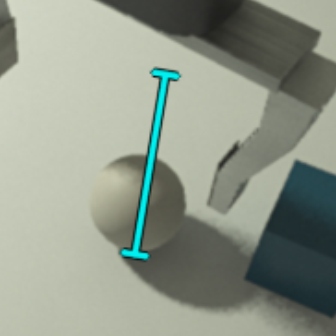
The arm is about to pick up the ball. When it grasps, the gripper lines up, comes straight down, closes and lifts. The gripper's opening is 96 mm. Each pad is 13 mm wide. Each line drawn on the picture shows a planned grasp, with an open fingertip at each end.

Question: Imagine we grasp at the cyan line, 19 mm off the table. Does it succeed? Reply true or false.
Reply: true
